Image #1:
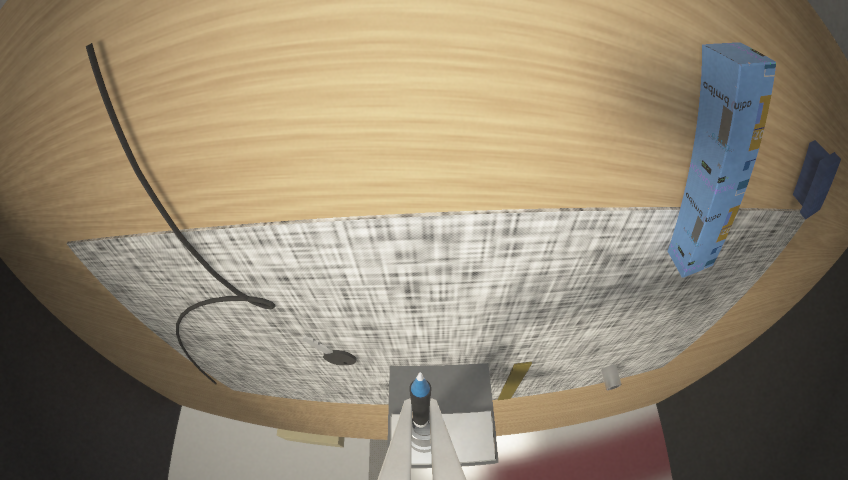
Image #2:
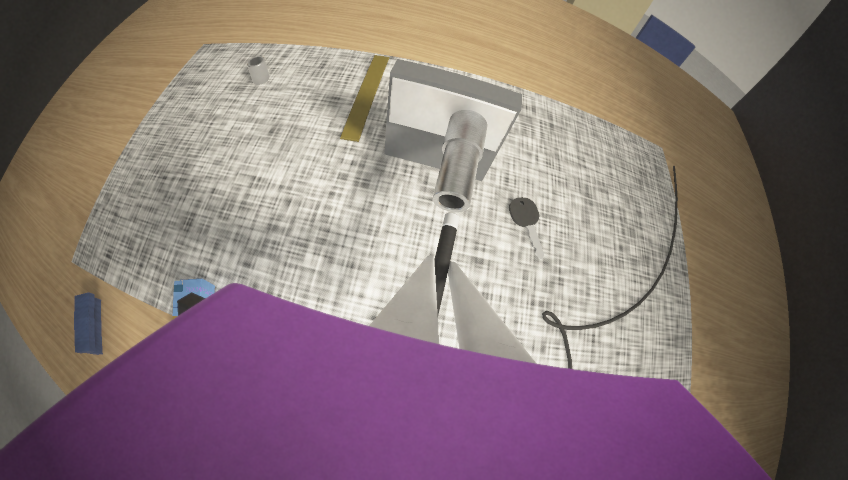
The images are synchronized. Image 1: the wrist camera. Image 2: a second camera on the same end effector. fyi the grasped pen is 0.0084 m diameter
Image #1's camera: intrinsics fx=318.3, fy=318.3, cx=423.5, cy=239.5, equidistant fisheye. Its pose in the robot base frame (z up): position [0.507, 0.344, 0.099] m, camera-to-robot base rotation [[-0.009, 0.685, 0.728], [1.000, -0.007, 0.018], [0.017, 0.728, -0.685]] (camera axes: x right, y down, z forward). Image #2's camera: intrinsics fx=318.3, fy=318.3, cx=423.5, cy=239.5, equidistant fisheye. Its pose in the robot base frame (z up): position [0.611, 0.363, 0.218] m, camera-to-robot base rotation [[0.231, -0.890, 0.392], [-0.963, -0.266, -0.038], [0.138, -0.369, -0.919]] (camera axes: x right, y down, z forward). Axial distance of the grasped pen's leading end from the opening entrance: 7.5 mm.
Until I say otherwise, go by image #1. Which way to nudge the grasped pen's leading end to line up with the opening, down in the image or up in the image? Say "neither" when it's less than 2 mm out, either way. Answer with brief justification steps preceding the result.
Leading end at (420, 420), opening at (424, 423)
Gap along the axis ≈ 7.5 mm
Pushed straight in, it lands at (420, 423)
Its miss has a component of 0.2 px up in the image
Scale that way ≈ 1.57 px/mm
Offset = 0.2 / 1.57 = 0.1 mm
Answer: neither
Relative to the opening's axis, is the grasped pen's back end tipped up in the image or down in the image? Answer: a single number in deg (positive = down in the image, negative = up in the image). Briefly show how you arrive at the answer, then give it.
Leading end at (420, 420)
50 mm back along its center line: (420, 400)
If it were straight, that would be at (420, 400)
The difference has a component of 0.1 px down in the image
At about 2.15 px/mm, that's 0.1 / 2.15 = 0.0 mm
Its back end leans asin(0.0 / 50) = 0° that way
Answer: 0
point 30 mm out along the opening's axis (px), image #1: (425, 413)
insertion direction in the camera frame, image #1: [-0.01, 0.69, 0.73]
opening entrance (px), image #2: (451, 202)
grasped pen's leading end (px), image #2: (452, 215)
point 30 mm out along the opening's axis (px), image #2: (440, 250)
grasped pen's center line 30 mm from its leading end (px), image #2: (441, 265)
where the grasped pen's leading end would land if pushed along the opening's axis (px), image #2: (454, 203)
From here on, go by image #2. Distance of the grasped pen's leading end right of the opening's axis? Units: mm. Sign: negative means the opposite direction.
2.3
